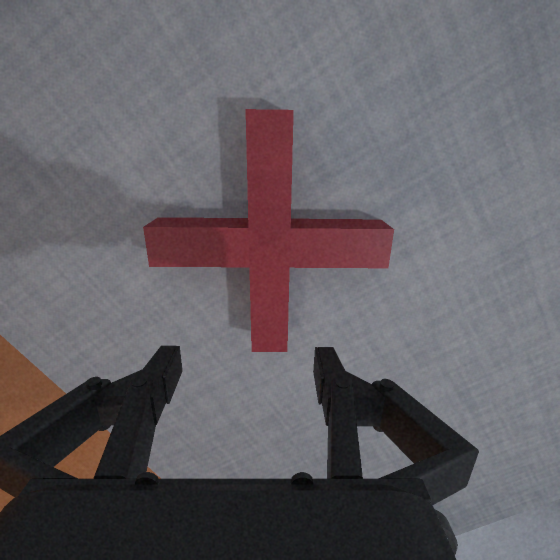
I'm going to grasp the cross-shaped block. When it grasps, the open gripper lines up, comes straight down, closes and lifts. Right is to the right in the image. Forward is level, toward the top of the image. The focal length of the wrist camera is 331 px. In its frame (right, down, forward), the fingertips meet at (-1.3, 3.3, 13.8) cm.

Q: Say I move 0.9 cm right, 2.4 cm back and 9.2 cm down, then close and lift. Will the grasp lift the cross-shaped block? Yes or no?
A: Yes

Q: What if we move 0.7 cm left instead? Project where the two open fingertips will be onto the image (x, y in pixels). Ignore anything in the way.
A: (163, 358) and (296, 359)

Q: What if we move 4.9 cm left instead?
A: (62, 359) and (197, 360)
